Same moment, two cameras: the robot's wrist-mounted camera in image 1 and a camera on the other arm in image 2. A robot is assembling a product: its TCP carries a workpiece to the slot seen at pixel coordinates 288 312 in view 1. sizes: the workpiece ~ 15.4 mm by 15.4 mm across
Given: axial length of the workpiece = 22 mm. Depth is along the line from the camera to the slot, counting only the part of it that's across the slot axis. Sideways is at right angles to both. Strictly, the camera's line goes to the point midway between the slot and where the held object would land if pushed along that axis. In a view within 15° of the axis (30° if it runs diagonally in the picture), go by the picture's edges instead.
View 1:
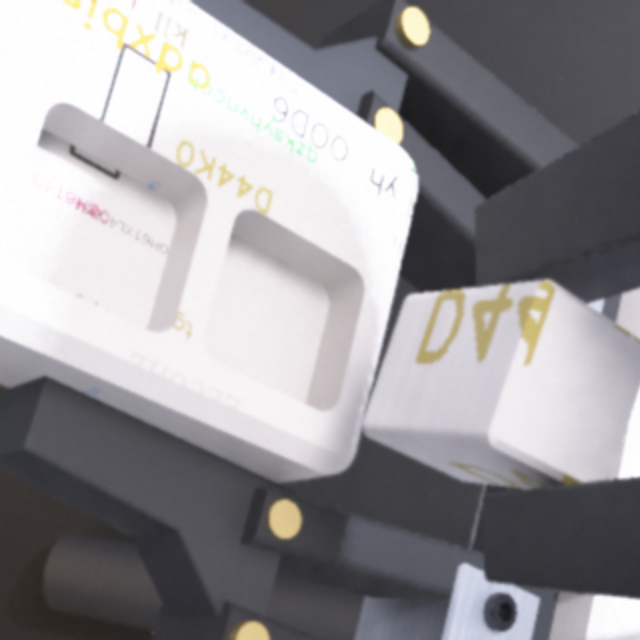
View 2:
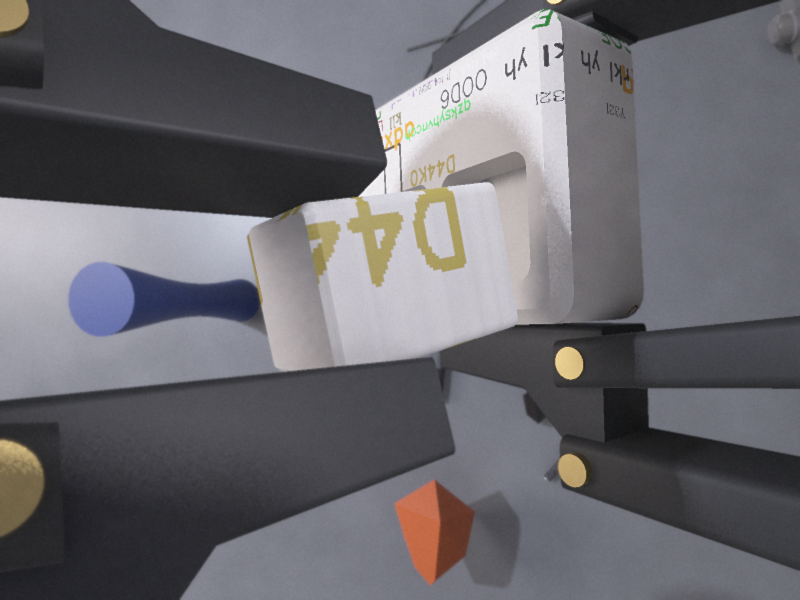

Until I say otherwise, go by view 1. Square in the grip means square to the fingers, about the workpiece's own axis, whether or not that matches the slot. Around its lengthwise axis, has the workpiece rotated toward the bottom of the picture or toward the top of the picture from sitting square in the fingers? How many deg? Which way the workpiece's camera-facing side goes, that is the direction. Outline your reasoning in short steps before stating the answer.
Across its leading end, its midline runs from [415, 453] to [457, 328]
Square in the fingers, that would run from [431, 457] to [441, 323]
So it's rolled about 18° toward the top of the picture
Answer: 18° up
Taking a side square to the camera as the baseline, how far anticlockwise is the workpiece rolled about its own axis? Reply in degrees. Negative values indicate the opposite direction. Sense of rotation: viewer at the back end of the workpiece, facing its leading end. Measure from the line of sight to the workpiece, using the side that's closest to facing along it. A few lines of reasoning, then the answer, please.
Across its leading end, its midline runs from [415, 453] to [457, 328]
Square to the camera, that would run from [434, 457] to [438, 322]
So it's rolled about 22° clockwise
Answer: -22
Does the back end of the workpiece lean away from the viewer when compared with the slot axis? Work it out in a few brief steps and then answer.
Leading end at [436, 390]
20 mm back along its center line: [564, 393]
If it were straight, that would be at [576, 356]
The difference has a component of 18.7 px toward the viewer
At about 7.54 px/mm, that's 18.7 / 7.54 = 2.5 mm
Its back end leans asin(2.5 / 20) = 7° that way, so its leading end points away from the viewer
Answer: no
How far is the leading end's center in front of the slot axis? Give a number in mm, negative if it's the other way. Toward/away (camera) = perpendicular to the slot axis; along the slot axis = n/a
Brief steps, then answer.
View 1: leading end at [436, 390], slot at [288, 312]
View 2: leading end at [462, 260], slot at [481, 224]
Let g be the gap along the axis, d the offset away from view 1's camera, and s the offset downward in view 1
s ≈ 12.6 mm
In view 1 it looks 11.5 mm out along the axis: 0.58 g + 0.81 d - 0.07 s = 11.5
In view 2 it looks 1.7 mm out along the axis: 0.73 g - 0.44 d - 0.53 s = 1.7
Solving: g = 14.5 mm, d = 4.9 mm
Answer: -4.9
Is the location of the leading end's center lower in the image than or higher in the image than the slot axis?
lower
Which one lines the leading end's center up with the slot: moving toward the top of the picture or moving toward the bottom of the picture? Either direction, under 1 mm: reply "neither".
up
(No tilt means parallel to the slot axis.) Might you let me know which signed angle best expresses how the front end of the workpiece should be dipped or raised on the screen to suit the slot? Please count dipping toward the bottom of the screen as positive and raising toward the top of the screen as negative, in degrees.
+8°
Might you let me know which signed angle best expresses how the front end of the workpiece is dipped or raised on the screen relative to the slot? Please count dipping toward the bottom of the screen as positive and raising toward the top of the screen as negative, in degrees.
-8°
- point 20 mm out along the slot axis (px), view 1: [398, 268]
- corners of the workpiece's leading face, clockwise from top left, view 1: [407, 299], [504, 355], [463, 475], [363, 428]
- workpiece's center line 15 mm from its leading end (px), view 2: [351, 285]
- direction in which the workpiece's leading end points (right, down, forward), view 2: [0.80, -0.20, 0.56]
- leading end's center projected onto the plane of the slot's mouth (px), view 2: [546, 263]
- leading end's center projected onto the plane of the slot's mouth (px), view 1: [356, 410]
